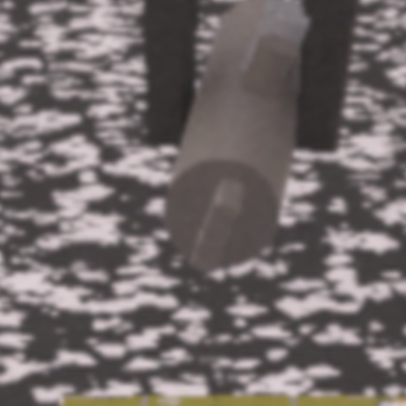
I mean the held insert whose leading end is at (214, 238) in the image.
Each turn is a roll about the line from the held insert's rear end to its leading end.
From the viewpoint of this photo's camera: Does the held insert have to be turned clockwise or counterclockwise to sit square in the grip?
Counterclockwise
